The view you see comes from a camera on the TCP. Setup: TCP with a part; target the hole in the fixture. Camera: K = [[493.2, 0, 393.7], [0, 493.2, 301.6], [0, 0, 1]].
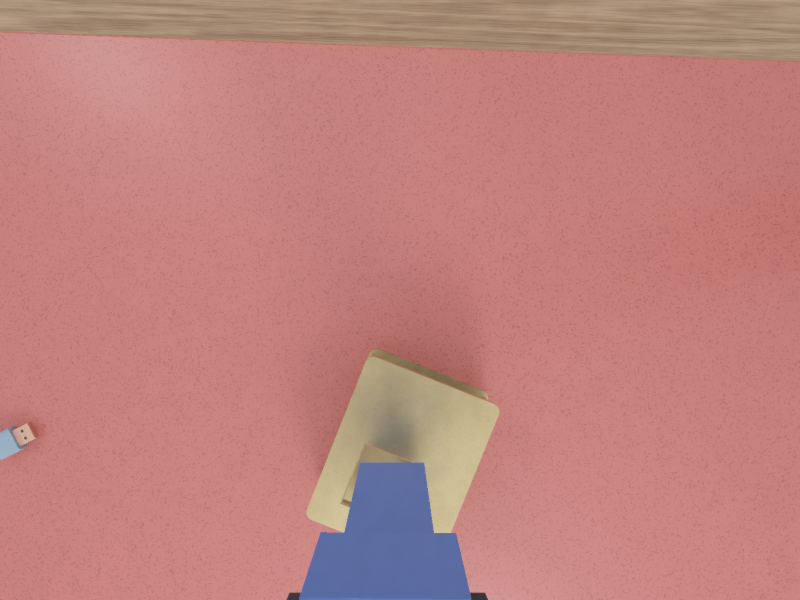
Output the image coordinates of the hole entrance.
(383, 485)

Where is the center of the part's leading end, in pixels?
(392, 494)

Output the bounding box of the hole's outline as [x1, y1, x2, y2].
[342, 444, 424, 526]

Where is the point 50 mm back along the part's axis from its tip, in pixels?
(390, 539)

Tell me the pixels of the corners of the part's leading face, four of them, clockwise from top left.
(360, 462), (424, 462), (424, 525), (360, 525)

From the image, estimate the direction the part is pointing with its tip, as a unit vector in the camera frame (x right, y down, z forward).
[0.01, -0.03, 1.00]

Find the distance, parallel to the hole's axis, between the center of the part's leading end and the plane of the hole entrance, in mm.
20.7 mm

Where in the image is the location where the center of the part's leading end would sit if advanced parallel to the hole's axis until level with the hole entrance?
(392, 479)

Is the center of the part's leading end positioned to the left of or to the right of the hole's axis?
Right

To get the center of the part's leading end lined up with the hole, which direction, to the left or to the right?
Left

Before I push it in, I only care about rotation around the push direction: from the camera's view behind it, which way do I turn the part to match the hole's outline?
Clockwise

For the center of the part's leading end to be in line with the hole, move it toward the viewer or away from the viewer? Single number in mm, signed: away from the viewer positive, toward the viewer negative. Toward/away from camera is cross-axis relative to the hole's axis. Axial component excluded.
+3.8

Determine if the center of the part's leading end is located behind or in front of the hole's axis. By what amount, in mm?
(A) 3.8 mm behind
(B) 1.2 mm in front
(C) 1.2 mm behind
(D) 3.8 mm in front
D
